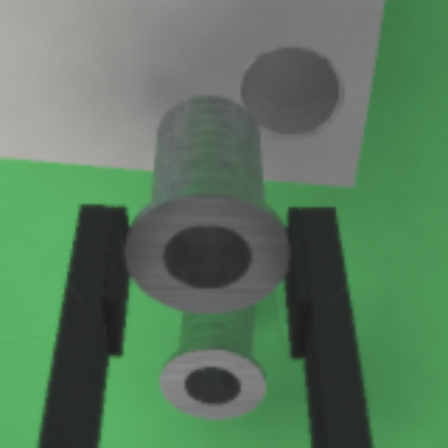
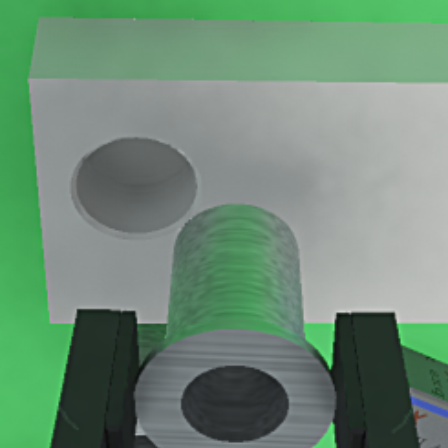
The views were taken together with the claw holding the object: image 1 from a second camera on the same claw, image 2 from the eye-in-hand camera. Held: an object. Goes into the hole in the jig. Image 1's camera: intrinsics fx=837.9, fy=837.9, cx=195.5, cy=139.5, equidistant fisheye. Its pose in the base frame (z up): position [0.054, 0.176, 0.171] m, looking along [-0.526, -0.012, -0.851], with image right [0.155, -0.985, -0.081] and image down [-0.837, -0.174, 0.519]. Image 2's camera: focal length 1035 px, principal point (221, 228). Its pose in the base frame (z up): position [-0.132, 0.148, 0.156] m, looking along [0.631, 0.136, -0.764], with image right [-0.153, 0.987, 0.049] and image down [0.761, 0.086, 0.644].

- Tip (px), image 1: (208, 139)
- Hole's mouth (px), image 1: (290, 94)
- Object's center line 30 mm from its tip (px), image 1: (207, 249)
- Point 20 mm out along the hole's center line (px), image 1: (292, 145)
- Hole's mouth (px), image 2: (136, 190)
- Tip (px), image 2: (236, 255)
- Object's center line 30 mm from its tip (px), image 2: (235, 394)
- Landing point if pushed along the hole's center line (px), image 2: (229, 184)
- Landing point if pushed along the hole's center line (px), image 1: (214, 94)
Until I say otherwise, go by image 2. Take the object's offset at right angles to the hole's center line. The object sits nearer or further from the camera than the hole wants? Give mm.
Nearer, 0.6 mm.
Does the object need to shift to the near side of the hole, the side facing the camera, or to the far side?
far
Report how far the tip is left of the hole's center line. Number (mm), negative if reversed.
-15.6
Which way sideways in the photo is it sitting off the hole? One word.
right
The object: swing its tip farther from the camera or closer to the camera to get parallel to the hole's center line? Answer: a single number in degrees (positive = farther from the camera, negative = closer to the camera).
-4
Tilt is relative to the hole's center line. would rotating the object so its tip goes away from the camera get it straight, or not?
no
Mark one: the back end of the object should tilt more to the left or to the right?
right
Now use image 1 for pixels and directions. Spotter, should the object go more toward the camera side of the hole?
Yes
